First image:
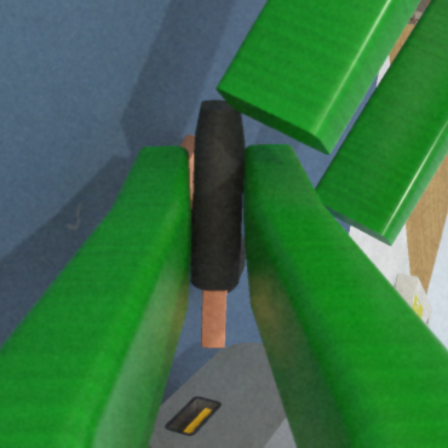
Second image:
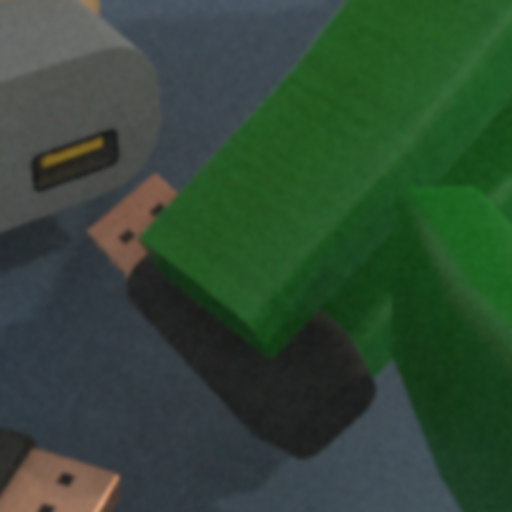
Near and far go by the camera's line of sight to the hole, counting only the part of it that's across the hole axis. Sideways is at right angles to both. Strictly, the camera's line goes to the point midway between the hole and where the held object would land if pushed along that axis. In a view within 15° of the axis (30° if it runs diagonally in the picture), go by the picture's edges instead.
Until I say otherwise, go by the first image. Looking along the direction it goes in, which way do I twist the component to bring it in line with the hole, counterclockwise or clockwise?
Twist it 26° clockwise.
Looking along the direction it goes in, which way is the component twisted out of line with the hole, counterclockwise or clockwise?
It's twisted 26° counterclockwise out of line.
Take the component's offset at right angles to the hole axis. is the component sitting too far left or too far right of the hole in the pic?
too far right
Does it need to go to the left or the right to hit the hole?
left
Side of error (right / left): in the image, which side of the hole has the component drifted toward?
Right
